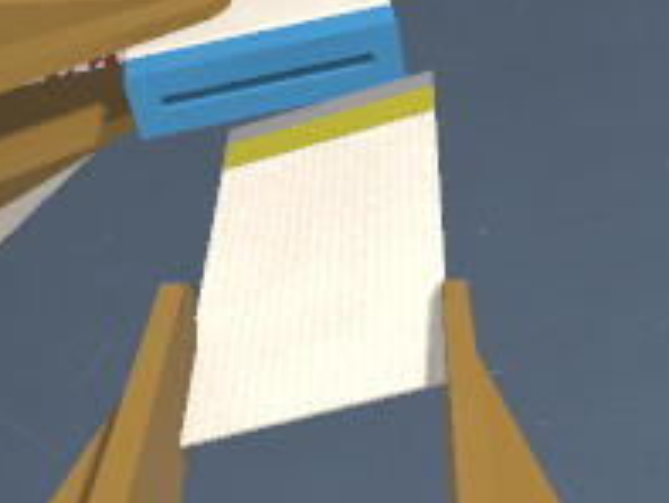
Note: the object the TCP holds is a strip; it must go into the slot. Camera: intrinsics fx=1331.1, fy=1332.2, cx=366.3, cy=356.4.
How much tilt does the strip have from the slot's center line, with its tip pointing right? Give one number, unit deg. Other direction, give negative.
7.8
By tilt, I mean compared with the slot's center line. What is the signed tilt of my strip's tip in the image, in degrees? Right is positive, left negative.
7.8°
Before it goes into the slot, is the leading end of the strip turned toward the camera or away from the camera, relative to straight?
away
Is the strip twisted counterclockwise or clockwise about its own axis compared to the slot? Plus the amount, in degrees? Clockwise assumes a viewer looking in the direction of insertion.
Counterclockwise, 9.0°
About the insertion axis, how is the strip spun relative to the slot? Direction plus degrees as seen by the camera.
CCW 9.0°
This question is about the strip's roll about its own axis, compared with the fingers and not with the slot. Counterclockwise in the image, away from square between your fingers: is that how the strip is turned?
Yes
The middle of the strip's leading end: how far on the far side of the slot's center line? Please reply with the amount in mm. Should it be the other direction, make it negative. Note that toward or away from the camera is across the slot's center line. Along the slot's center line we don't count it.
1.5
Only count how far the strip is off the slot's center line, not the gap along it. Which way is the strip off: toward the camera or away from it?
Away from the camera, 1.5 mm.
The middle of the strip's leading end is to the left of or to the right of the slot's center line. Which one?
Right
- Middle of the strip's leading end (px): (329, 102)
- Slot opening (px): (266, 81)
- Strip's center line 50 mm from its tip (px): (313, 350)
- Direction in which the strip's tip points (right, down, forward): [0.01, -0.63, 0.78]
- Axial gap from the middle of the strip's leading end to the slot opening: 5.3 mm
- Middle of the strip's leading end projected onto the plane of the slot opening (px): (325, 81)
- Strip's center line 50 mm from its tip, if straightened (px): (386, 360)
